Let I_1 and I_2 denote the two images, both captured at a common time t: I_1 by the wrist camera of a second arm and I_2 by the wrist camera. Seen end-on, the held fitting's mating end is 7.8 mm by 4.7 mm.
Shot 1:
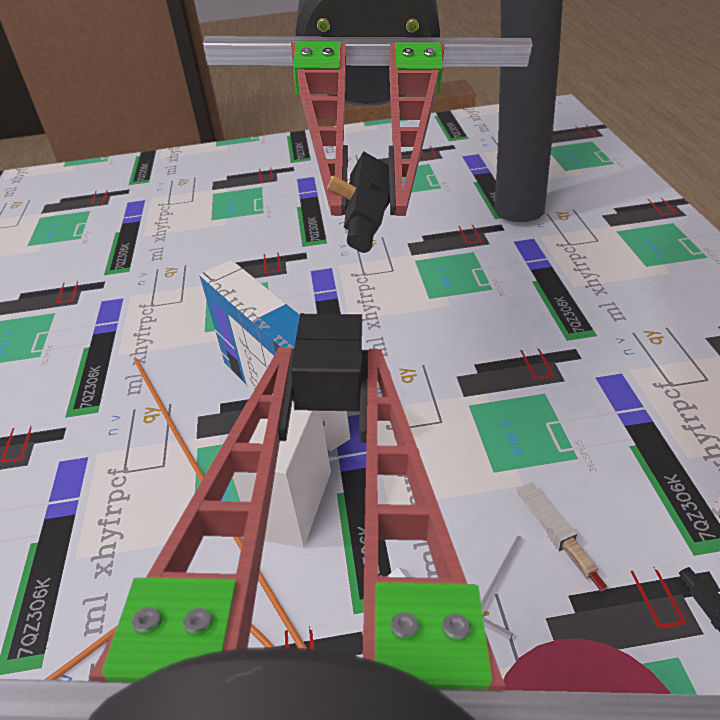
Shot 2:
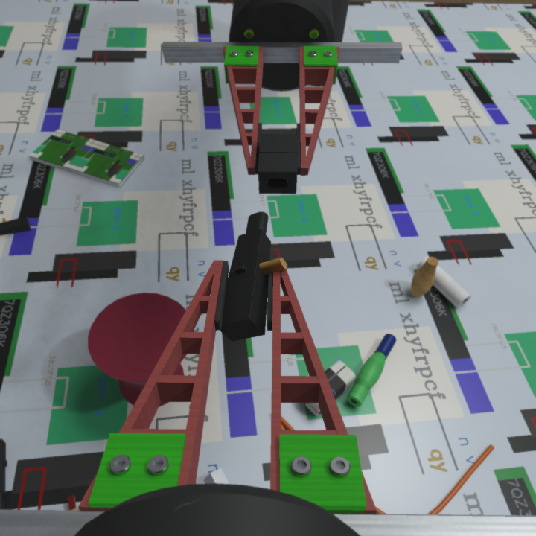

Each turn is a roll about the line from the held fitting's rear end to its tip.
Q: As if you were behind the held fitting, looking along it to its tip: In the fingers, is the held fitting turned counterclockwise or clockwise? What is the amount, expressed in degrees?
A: counterclockwise, 28.0°
